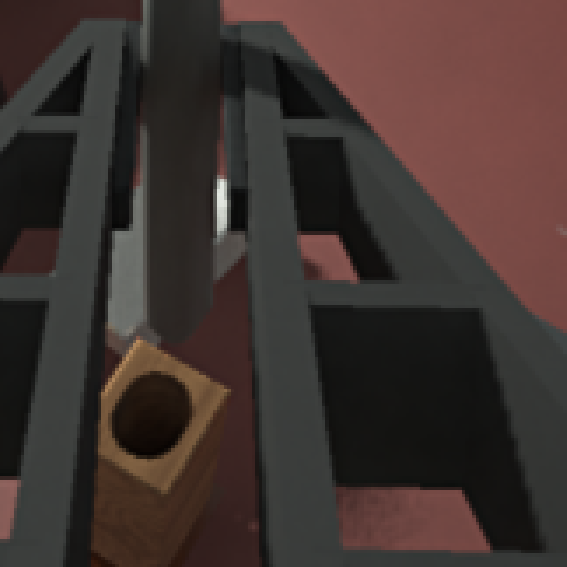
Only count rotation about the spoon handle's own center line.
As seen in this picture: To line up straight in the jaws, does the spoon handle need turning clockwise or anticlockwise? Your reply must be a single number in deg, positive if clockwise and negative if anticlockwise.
-31
